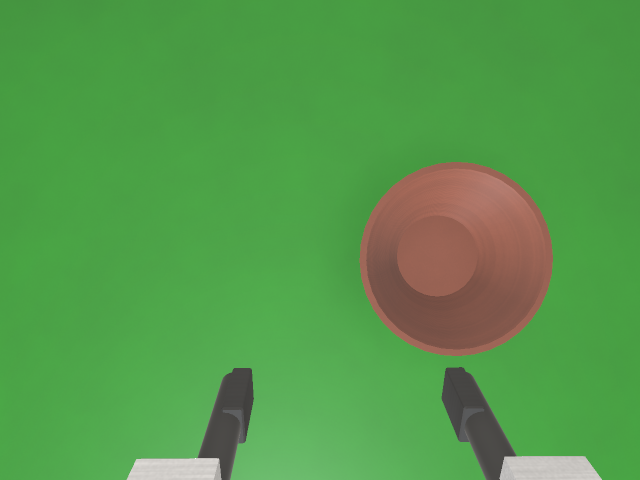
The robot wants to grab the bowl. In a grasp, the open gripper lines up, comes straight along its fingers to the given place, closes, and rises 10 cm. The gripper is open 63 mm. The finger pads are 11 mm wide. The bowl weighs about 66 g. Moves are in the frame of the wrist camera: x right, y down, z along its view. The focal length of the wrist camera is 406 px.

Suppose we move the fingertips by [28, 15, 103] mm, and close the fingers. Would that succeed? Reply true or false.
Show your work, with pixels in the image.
Open fingertips: [329, 347] and [437, 346]
Their height above the table: 13 mm
Way in: clear.
Between the pads: nothing. They close 5 mm to the side of it.
Answer: false
